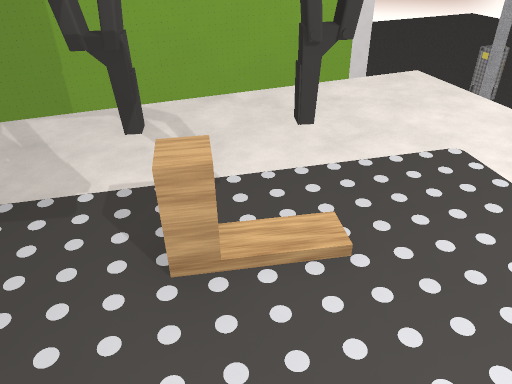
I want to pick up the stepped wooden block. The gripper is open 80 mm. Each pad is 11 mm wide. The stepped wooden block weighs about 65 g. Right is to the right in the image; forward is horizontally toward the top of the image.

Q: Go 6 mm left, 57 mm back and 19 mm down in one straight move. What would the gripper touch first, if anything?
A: Nothing
